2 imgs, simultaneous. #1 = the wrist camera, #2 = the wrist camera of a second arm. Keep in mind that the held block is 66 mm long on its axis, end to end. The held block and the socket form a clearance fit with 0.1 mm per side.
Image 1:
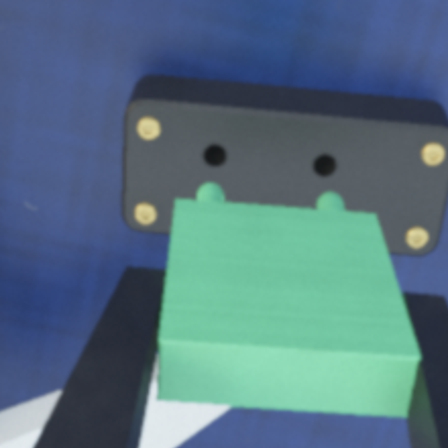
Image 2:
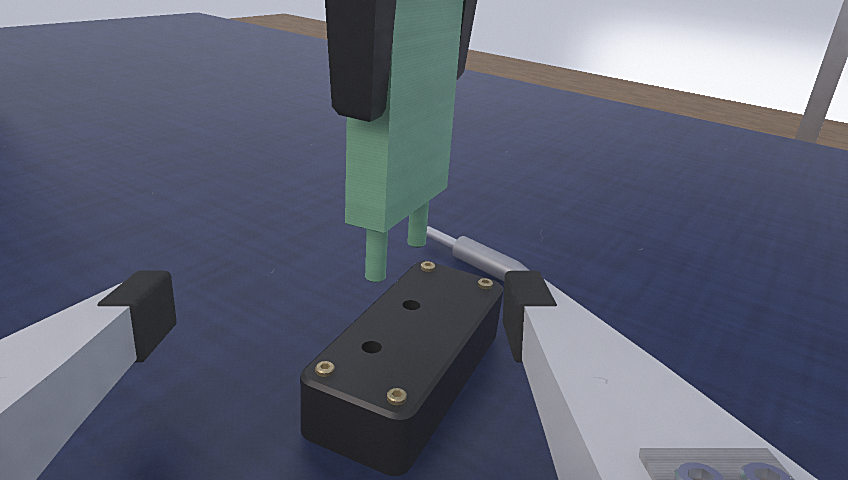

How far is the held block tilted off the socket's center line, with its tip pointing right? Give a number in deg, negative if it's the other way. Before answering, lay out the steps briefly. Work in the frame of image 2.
Tip at x=397, y=260
50 mm back along its center line: x=408, y=61
If it were straight, that would be at x=411, y=63
The difference has a component of 3.2 px left
At about 4.47 px/mm, that's 3.2 / 4.47 = 0.7 mm
Its back end leans asin(0.7 / 50) = 1° that way, so its tip points right
Answer: 1
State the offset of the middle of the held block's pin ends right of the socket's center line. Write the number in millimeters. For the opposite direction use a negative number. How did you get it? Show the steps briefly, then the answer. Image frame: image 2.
Tip at x=397, y=260, socket at x=392, y=324
Gap along the axis ≈ 19.8 mm
Pushed straight in, it lands at x=392, y=324
Its miss has a component of 0.0 px left
Scale that way ≈ 3.69 px/mm
Offset = 0.0 / 3.69 = 0.0 mm
Answer: 0.0
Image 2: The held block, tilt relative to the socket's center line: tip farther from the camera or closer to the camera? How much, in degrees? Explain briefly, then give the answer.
Tip at x=397, y=260
50 mm back along its center line: x=408, y=61
If it were straight, that would be at x=411, y=63
The difference has a component of 2.0 px farther from the camera
At about 0.9 px/mm, that's 2.0 / 0.9 = 2.2 mm
Its back end leans asin(2.2 / 50) = 3° that way, so its tip points closer to the camera
Answer: Closer, 3 deg
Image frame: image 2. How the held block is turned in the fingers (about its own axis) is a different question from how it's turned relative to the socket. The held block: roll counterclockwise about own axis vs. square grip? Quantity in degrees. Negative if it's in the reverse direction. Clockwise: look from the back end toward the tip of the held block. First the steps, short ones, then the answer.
Across its tip, its midline runs from x=388, y=258 to x=405, y=263
Square in the fingers, that would run from x=388, y=258 to x=405, y=263
So it's rolled about 0°
Answer: 0
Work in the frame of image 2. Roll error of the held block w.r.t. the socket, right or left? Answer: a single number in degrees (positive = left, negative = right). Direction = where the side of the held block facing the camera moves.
0
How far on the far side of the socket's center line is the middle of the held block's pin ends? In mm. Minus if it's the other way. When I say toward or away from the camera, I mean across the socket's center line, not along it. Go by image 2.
0.1
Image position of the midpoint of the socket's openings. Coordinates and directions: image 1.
x=270, y=160
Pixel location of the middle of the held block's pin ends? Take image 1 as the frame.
x=270, y=198
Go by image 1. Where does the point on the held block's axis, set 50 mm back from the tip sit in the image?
x=281, y=325
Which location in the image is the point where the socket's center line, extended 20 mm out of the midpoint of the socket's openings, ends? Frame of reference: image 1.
x=269, y=199
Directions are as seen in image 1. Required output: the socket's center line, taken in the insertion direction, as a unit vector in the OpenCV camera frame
[0.02, -0.53, 0.85]
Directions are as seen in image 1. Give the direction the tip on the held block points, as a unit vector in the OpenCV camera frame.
[-0.02, -0.51, 0.86]
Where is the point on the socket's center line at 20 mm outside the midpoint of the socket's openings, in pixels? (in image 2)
x=397, y=260
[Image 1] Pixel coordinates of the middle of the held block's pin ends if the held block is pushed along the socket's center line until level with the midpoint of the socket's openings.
x=270, y=160
